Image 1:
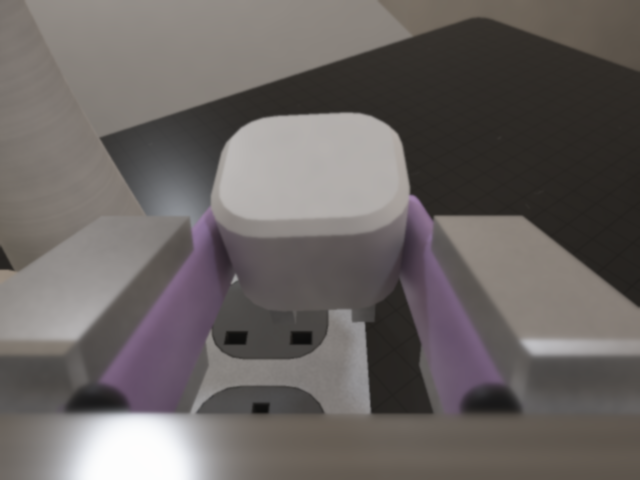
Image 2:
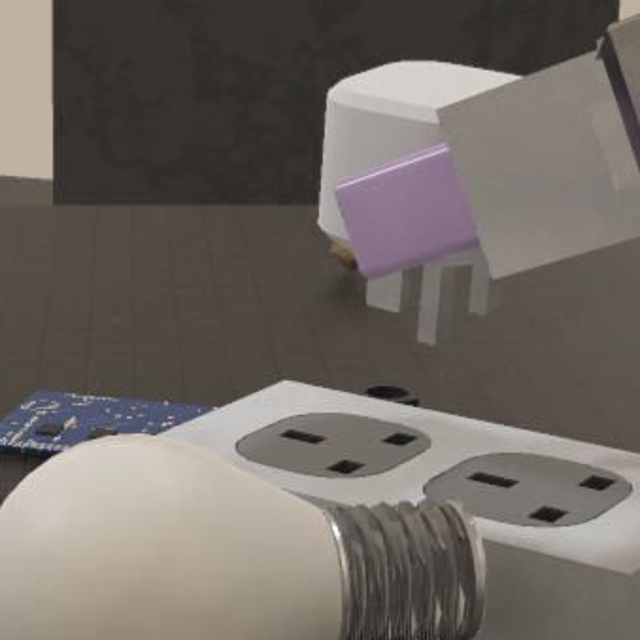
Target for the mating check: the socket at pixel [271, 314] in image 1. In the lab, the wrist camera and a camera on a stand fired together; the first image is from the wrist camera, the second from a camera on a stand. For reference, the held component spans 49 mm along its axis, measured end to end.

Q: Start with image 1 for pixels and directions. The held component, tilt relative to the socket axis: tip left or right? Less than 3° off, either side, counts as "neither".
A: right
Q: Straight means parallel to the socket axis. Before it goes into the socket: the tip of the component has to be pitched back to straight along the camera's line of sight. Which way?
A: Toward the lens
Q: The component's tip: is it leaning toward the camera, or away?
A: away
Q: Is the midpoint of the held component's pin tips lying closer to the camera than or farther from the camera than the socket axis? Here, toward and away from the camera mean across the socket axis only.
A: closer
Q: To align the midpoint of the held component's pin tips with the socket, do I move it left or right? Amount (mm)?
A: 17.6 mm left
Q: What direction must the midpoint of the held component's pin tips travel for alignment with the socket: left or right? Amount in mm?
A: 17.6 mm left
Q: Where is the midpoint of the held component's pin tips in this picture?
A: [324, 289]
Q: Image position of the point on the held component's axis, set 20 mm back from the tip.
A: [319, 247]
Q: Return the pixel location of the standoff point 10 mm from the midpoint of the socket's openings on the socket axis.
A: [268, 297]
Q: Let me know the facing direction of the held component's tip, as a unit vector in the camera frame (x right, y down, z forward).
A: [0.05, 0.64, 0.77]
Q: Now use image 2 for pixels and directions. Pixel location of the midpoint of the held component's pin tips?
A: [418, 315]
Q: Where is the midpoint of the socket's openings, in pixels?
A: [333, 443]
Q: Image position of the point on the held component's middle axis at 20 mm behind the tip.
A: [426, 224]
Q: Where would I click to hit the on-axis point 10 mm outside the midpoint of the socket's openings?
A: [335, 397]
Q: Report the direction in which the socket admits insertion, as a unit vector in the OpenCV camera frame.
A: [0.01, 0.96, 0.28]
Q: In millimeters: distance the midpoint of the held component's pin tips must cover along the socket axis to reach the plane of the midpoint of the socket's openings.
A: 24.9 mm
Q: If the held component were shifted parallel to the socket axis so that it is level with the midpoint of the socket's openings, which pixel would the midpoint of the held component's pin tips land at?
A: [413, 428]
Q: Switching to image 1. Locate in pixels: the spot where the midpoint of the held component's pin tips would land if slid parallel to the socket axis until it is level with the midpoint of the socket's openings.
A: [324, 334]
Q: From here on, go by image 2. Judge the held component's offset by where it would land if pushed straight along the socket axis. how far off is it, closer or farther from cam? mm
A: farther, 12.4 mm
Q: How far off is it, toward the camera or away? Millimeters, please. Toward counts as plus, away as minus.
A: -12.4 mm
